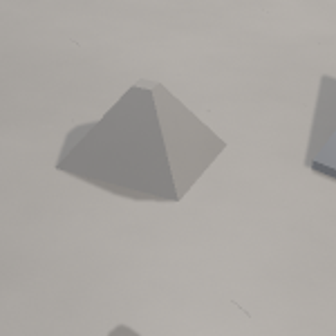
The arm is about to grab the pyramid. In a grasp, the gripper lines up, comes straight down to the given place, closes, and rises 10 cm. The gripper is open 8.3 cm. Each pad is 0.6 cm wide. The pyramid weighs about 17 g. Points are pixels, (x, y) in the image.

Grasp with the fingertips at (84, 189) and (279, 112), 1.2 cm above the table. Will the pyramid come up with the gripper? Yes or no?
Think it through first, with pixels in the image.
Way in: clear.
Between the pads: nothing. They close 0.2 cm short of it.
Answer: No
